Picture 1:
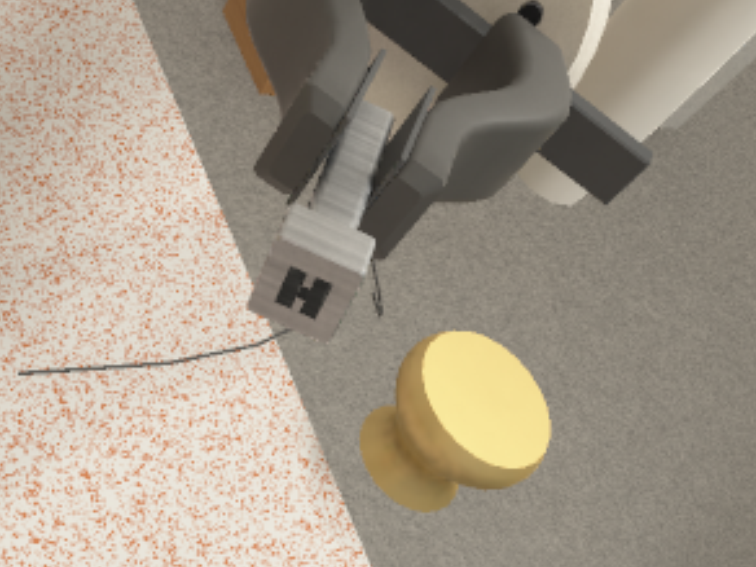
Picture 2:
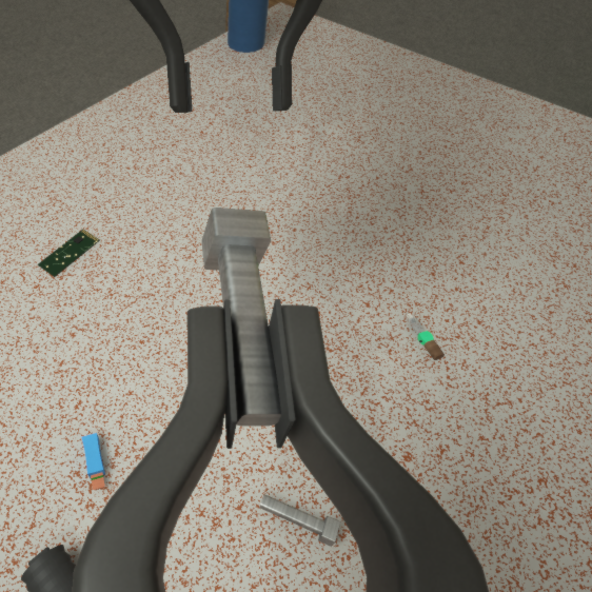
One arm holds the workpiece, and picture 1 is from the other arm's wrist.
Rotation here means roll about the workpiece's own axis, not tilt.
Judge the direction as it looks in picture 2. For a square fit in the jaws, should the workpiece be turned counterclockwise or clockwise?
Counterclockwise
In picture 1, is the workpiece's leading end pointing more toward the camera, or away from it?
Toward
